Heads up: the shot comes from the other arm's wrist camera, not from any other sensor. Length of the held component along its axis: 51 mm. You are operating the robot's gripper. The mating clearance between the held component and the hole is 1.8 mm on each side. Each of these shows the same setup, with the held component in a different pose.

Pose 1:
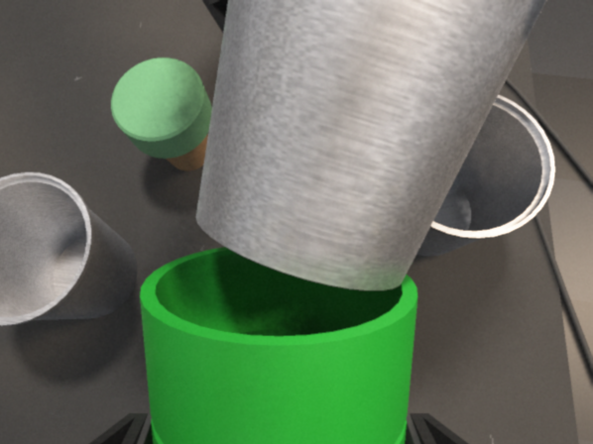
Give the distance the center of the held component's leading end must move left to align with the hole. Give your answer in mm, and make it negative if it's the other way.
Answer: 3.7

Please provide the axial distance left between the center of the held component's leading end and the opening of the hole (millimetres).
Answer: 5.5

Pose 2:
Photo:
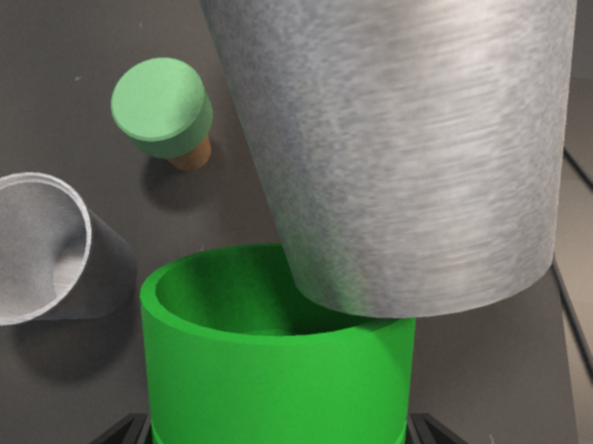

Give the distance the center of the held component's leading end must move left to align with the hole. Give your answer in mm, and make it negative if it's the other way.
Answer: 21.5

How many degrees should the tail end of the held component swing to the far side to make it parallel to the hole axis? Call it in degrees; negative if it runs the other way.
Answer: 5

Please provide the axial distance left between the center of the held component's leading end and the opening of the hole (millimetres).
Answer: 6.1

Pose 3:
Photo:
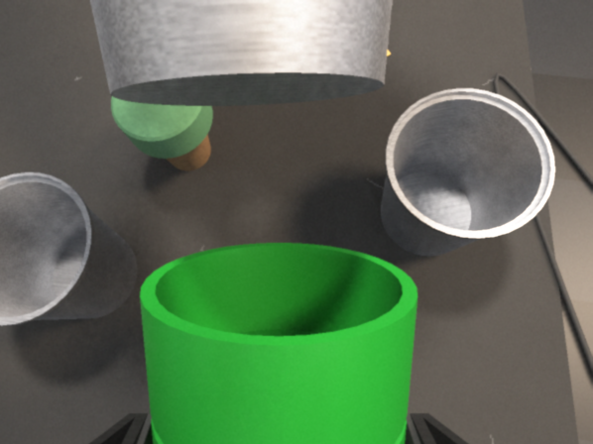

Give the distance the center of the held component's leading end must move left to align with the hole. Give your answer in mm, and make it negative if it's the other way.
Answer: -4.4

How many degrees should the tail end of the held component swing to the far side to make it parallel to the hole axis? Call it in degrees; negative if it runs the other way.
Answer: -2

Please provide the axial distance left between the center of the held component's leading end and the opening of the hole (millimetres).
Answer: 30.4

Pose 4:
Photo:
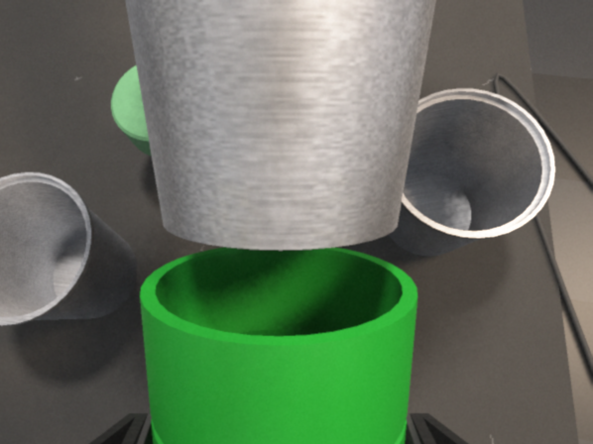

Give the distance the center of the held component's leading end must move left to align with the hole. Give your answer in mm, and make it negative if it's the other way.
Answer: 0.2

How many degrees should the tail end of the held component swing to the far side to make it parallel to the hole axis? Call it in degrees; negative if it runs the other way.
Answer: 0

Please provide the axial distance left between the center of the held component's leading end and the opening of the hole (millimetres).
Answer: 11.0

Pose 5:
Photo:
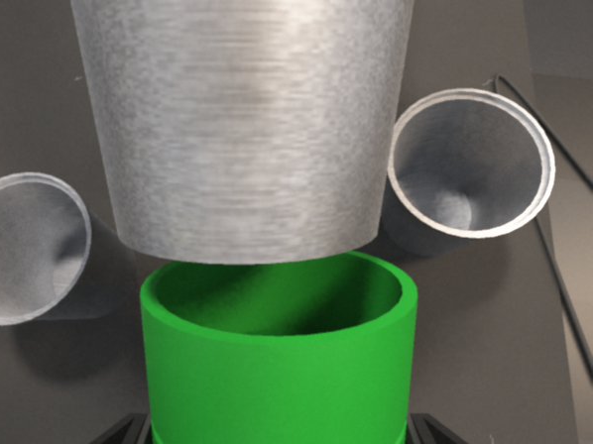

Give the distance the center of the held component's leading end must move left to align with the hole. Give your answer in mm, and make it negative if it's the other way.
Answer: -4.5

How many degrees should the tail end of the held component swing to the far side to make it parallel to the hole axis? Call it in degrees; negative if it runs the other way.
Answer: 0

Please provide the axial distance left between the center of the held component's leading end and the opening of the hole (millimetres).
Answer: 11.3

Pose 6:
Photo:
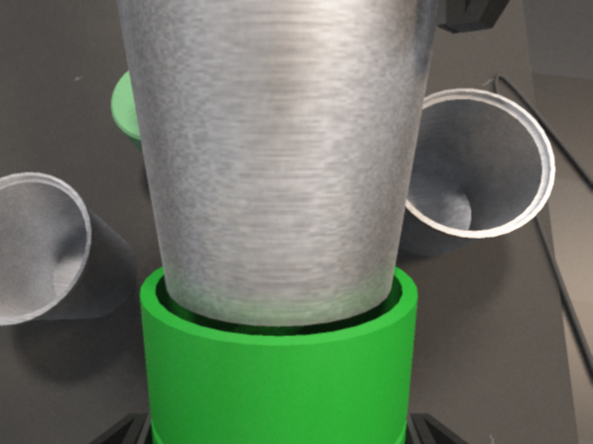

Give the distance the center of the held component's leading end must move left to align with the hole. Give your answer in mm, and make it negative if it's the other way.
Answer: 0.0

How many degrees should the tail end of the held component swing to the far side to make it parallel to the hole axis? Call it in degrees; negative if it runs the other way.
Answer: 0

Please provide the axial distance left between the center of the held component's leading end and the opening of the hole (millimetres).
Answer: 0.5

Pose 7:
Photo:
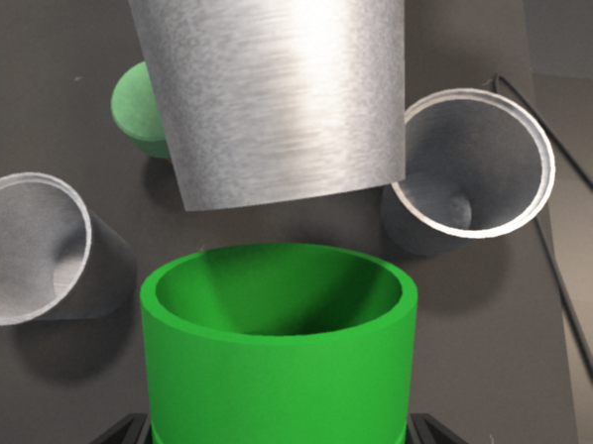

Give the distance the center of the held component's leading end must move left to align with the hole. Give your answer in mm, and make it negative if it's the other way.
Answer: 2.6

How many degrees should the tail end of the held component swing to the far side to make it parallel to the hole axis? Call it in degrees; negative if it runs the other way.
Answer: -7

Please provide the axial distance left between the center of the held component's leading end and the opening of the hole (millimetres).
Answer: 14.3

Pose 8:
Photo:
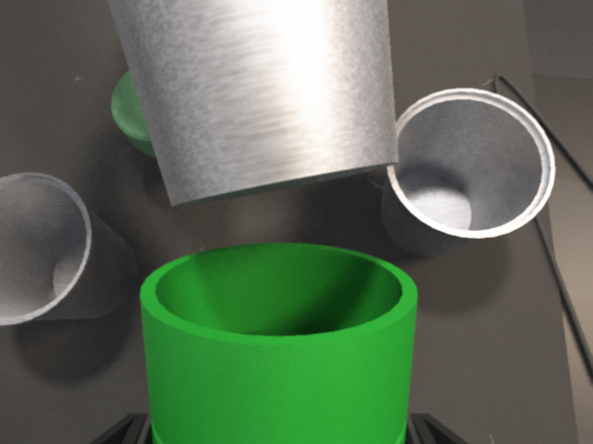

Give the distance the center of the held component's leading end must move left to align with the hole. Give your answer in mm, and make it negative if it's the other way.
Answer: 0.9

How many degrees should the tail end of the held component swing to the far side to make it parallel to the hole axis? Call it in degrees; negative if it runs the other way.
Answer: -10

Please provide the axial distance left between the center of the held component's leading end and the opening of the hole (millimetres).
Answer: 15.9
